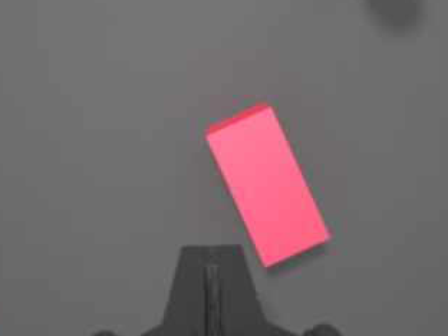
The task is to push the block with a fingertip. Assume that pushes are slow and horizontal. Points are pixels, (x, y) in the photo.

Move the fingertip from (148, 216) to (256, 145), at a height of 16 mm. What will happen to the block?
It slides, and turns clockwise by about 40° (seen from above).
